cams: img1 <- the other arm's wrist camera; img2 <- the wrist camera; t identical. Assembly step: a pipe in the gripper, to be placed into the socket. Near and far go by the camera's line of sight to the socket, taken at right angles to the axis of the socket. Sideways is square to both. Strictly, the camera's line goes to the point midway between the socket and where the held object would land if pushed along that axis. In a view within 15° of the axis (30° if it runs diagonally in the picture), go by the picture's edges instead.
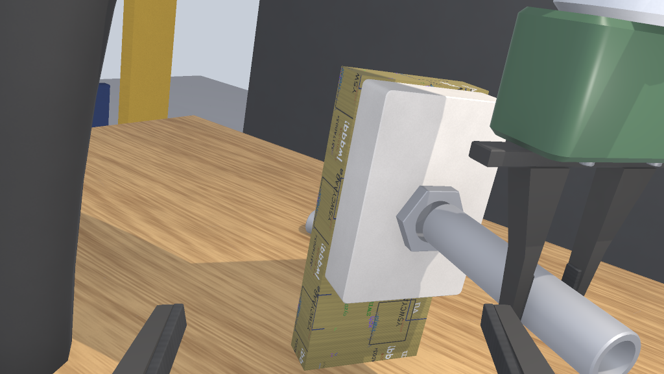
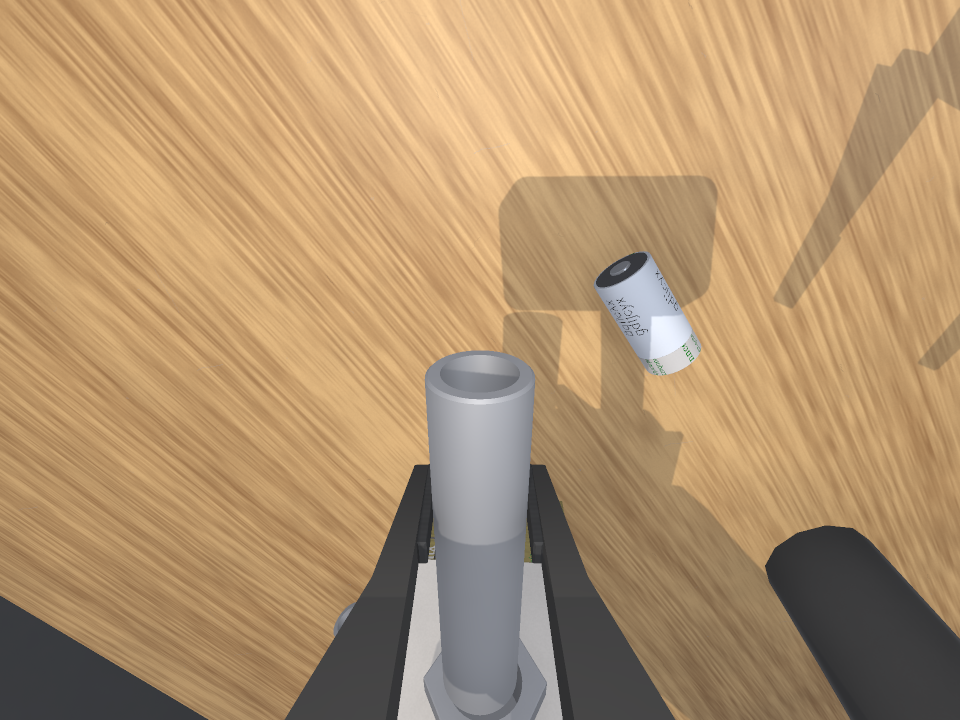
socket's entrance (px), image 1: x=435, y=222
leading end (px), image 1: x=442, y=224
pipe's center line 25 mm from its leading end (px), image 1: x=471, y=247
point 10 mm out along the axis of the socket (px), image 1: x=446, y=230
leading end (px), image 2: x=480, y=673
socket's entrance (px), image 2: x=484, y=679
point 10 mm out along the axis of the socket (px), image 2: x=485, y=661
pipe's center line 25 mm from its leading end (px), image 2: x=480, y=623
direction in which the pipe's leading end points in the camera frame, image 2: [0.00, 0.90, 0.44]
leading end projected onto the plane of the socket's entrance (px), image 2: x=480, y=680
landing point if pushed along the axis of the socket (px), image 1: x=438, y=221
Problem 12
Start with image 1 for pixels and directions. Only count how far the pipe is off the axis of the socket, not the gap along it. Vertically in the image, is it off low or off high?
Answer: High
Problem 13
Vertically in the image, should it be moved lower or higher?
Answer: Lower
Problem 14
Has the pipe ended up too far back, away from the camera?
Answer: Yes
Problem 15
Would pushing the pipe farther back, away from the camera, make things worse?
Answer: Yes
